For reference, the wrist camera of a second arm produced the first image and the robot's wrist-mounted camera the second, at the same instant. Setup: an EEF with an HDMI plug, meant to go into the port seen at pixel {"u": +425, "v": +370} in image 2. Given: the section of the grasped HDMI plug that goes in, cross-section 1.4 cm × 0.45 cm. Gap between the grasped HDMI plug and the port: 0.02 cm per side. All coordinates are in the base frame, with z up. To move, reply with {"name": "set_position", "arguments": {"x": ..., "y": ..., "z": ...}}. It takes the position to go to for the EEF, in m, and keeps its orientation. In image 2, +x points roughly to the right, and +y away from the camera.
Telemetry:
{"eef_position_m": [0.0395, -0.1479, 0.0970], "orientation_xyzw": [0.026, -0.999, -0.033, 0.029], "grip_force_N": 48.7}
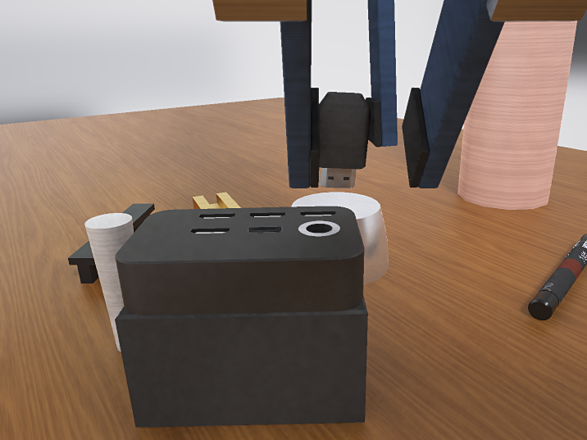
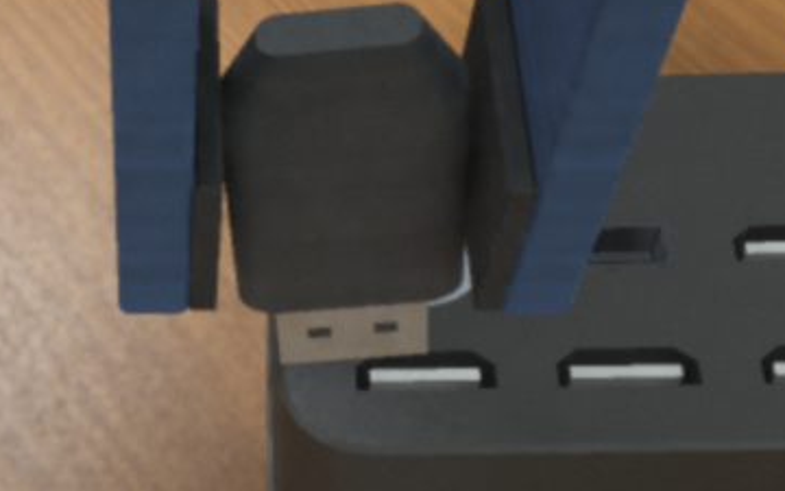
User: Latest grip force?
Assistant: 48.7 N
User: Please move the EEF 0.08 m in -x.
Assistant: {"name": "set_position", "arguments": {"x": -0.0405, "y": -0.1479, "z": 0.0970}}
